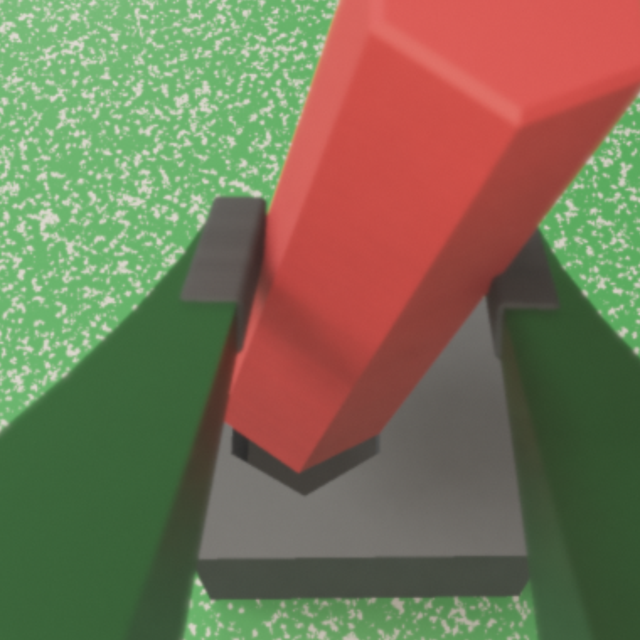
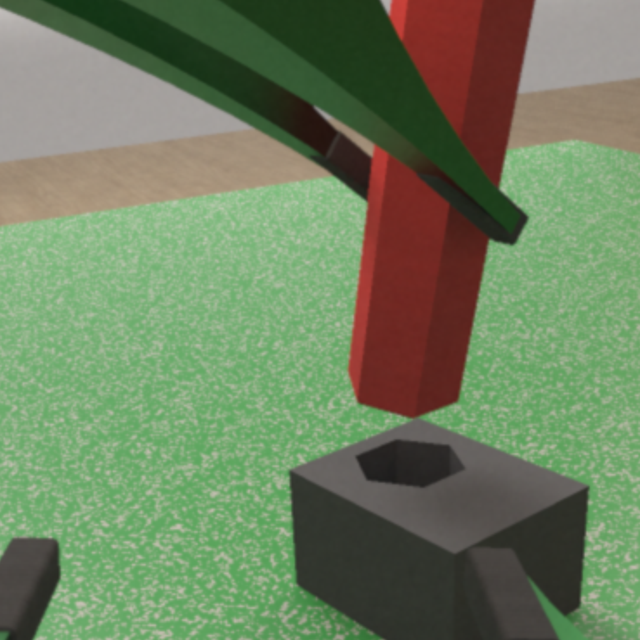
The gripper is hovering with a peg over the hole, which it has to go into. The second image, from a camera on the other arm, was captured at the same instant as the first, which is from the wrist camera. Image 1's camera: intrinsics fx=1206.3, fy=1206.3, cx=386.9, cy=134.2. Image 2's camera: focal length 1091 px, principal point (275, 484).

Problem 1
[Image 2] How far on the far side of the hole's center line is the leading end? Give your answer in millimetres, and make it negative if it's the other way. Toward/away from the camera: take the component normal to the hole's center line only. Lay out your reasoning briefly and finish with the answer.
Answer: Image 2: leading end at (401, 389), hole at (409, 462)
Image 1: leading end at (302, 383), hole at (306, 411)
Let g be the gap along the axis, d the offset away from image 2's camera, and s the offset to the right in image 2
s ≈ -1.7 mm
In image 2 it looks 18.0 mm out along the axis: 0.9 g + 0.44 d = 18.0
In image 1 it looks -0.2 mm across the axis (right is positive): -0.64 d + 0.77 s = -0.2
Solving: g = 20.8 mm, d = -1.7 mm
So: -1.7
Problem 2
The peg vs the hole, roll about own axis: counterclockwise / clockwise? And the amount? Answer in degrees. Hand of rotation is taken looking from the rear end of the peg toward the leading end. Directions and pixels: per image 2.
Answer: clockwise, 2°
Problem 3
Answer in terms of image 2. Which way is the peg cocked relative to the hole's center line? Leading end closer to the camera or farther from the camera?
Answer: farther
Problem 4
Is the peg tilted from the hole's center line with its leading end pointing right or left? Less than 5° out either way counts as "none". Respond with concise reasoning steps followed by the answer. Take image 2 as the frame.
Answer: Leading end at (401, 389)
50 mm back along its center line: (431, 194)
If it were straight, that would be at (399, 183)
The difference has a component of 31.8 px right
At about 4.55 px/mm, that's 31.8 / 4.55 = 7.0 mm
Its rear end leans asin(7.0 / 50) = 8° that way, so its leading end points left
So: left
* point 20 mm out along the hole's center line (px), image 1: (302, 370)
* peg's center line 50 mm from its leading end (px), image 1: (373, 249)
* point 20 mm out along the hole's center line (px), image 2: (408, 390)
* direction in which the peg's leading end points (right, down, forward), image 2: [-0.06, 0.80, 0.60]
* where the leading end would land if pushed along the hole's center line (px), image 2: (402, 465)
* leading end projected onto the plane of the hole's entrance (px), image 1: (306, 425)
